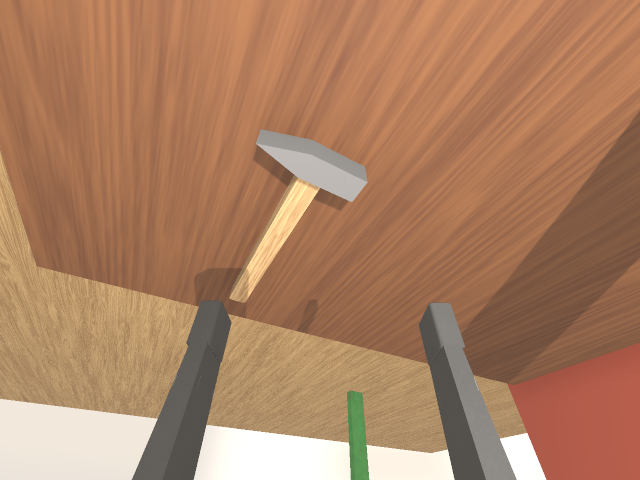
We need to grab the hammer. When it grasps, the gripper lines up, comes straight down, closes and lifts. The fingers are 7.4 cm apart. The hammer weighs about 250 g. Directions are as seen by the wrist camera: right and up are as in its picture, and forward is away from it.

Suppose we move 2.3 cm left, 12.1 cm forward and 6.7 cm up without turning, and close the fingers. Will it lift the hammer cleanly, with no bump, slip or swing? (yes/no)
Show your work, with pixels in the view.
Open fingertips: (247, 189) and (340, 190)
Their height above the table: 1.0 cm
Way in: a finger hits the hammer at (351, 191).
Answer: no
